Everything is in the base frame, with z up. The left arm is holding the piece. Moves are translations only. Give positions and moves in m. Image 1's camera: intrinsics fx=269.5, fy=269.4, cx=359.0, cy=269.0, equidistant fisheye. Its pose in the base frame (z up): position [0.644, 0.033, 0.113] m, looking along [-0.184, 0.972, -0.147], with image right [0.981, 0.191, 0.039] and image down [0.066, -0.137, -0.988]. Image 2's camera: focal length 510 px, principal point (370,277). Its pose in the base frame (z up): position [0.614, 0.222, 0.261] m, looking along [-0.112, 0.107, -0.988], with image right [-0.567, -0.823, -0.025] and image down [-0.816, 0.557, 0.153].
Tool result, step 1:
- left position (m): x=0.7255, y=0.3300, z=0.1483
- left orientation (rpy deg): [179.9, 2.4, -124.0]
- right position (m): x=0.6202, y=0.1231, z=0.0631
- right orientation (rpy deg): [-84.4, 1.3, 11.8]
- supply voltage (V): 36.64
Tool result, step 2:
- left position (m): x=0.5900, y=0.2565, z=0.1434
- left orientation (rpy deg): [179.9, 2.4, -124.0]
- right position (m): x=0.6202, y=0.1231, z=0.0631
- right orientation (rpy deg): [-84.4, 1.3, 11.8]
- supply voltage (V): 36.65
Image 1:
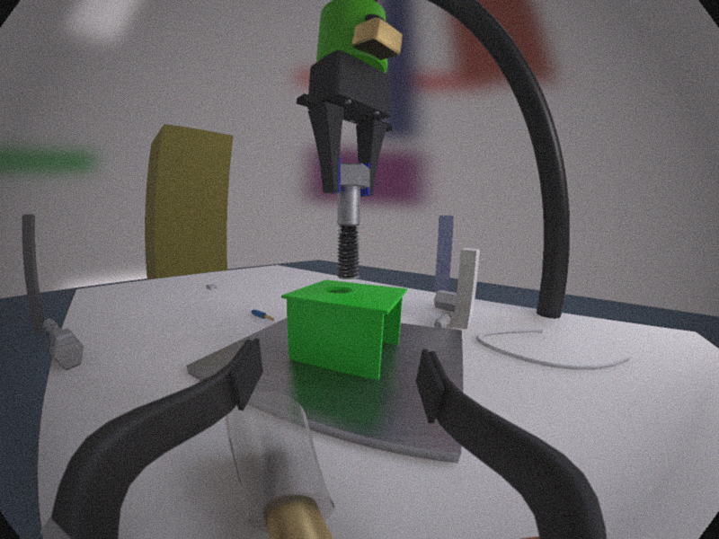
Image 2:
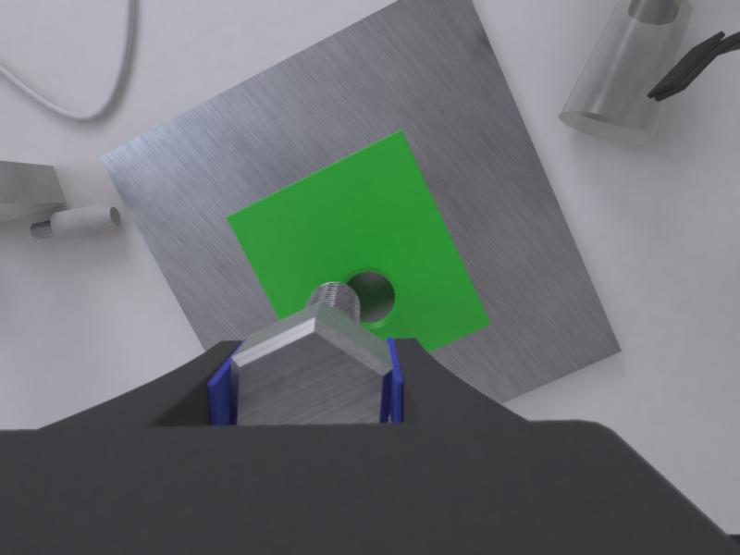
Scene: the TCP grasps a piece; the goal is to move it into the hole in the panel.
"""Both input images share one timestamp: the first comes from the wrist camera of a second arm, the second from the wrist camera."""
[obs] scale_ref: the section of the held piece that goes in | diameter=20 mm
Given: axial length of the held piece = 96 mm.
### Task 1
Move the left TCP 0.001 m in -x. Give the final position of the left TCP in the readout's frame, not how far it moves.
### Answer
x=0.5890, y=0.2565, z=0.1434
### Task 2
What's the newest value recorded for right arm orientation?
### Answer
[-84.4, 1.3, 11.8]
